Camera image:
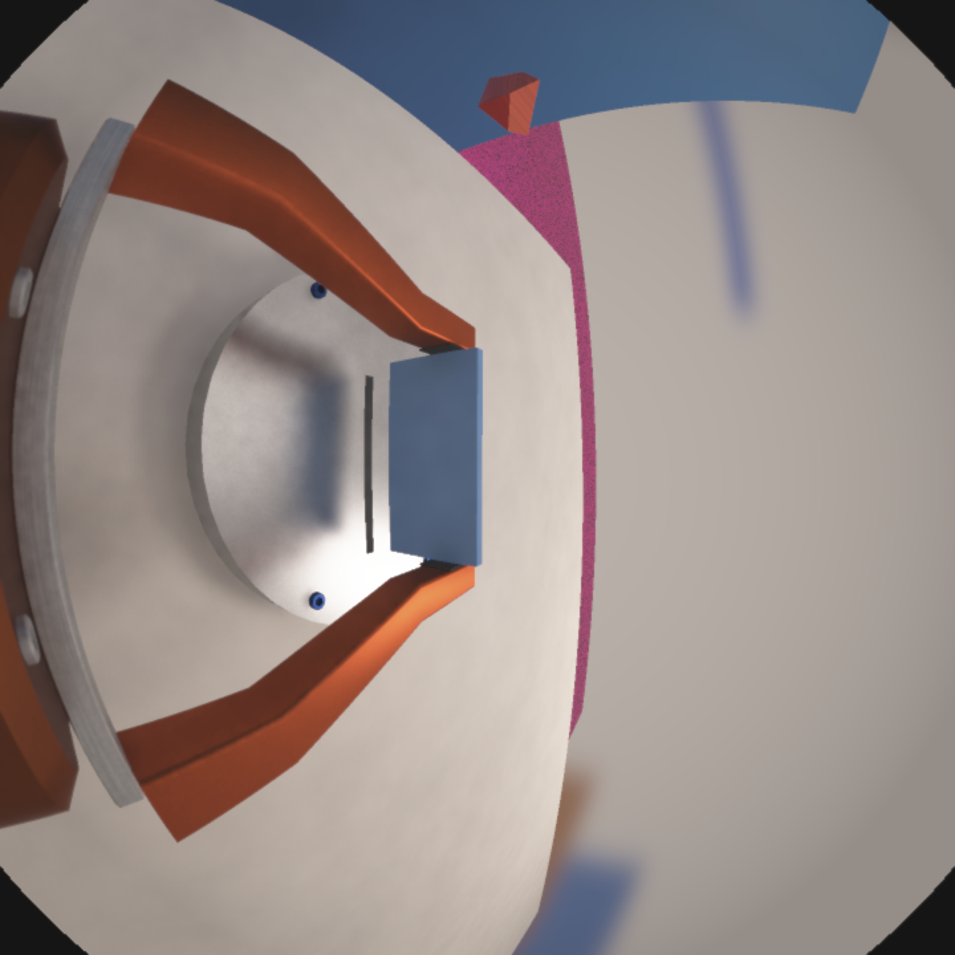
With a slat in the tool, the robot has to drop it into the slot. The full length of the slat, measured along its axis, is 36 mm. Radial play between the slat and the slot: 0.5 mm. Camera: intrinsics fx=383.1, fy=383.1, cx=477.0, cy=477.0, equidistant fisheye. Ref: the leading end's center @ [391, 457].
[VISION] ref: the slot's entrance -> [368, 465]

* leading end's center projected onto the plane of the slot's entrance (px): [365, 457]
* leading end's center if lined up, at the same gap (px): [393, 465]
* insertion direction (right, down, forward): [-0.87, -0.03, 0.49]

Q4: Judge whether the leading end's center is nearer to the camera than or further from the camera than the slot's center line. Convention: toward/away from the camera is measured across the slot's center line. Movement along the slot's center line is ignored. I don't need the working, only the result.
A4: nearer

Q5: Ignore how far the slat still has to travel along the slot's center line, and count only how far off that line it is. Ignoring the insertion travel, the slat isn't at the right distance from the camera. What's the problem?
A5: It's too close to the camera.
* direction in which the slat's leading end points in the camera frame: [-0.87, -0.03, 0.49]

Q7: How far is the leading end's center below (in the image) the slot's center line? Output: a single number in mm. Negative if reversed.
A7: -3

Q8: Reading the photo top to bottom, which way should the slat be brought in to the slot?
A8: Toward the bottom
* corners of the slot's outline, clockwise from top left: [365, 374], [373, 376], [374, 552], [366, 554]
